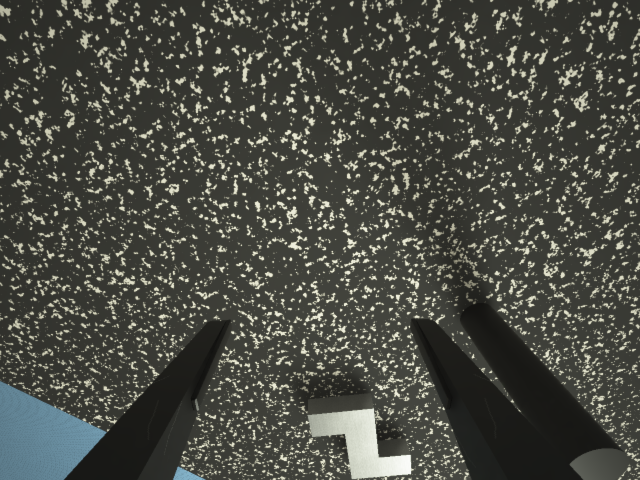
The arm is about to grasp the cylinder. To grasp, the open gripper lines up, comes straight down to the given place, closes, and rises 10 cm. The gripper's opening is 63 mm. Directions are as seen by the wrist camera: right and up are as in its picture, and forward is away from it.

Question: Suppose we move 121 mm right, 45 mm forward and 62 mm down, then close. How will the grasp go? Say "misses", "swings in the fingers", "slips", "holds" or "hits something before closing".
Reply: holds
